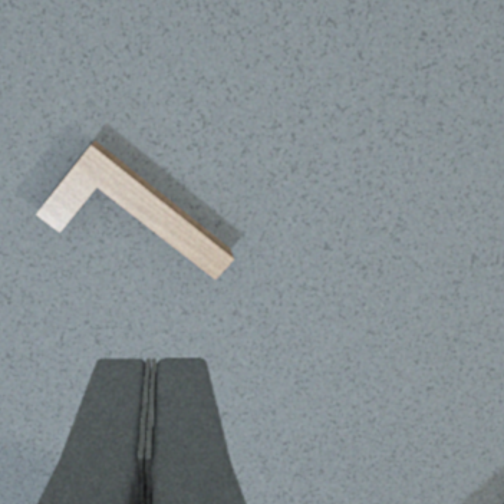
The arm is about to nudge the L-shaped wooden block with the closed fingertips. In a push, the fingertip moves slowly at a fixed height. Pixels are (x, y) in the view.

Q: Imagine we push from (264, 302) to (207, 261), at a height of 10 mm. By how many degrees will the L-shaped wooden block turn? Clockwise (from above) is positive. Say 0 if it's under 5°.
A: 0
